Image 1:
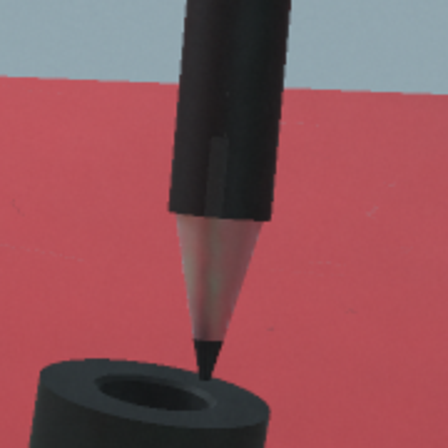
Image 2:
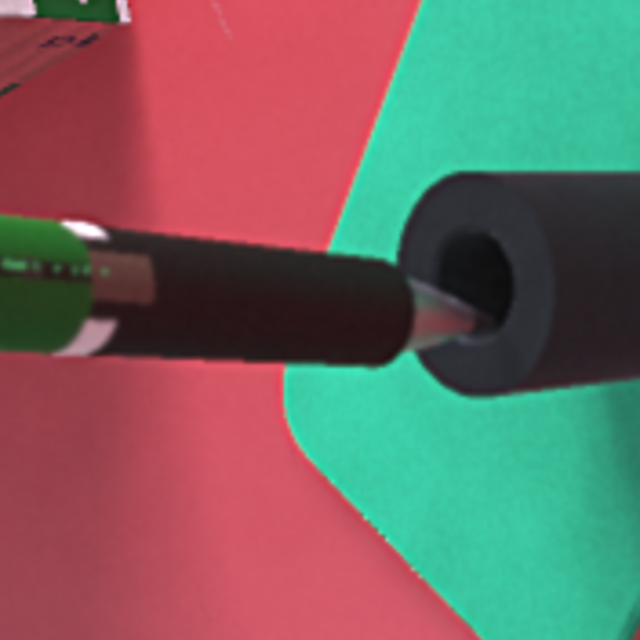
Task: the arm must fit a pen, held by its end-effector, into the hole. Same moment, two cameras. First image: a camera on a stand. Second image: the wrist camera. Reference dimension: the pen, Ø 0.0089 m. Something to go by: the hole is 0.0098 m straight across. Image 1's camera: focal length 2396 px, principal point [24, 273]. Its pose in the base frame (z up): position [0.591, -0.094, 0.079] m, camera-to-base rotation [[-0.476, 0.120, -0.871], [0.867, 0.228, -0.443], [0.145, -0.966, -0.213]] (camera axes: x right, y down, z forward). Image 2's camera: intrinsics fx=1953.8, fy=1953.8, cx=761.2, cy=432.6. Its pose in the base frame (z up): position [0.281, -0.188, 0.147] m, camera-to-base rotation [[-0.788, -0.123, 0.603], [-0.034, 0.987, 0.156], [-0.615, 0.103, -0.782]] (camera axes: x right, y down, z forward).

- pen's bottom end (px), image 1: [204, 380]
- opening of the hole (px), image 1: [154, 392]
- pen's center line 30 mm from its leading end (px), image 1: [235, 33]
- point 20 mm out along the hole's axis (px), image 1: [191, 165]
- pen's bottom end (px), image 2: [490, 322]
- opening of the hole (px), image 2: [471, 285]
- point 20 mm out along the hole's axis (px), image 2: [289, 296]
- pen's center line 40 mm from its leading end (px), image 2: [114, 292]
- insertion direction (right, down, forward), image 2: [0.61, -0.10, 0.78]
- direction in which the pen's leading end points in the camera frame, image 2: [0.54, 0.00, 0.84]
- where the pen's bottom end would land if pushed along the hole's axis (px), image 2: [500, 321]
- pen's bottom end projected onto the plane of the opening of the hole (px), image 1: [202, 393]

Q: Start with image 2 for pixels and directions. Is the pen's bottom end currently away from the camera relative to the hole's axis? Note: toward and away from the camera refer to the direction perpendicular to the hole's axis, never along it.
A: no

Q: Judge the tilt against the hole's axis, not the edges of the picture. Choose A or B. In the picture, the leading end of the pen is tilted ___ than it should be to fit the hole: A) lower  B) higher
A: A

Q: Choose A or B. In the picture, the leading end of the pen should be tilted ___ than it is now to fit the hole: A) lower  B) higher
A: B

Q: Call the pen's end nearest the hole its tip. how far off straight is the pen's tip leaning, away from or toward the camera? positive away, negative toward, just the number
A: +5.8°

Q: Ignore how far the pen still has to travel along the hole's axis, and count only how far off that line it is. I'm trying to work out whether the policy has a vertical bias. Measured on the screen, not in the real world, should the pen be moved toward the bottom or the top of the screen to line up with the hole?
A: Top

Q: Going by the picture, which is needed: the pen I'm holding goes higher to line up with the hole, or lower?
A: higher
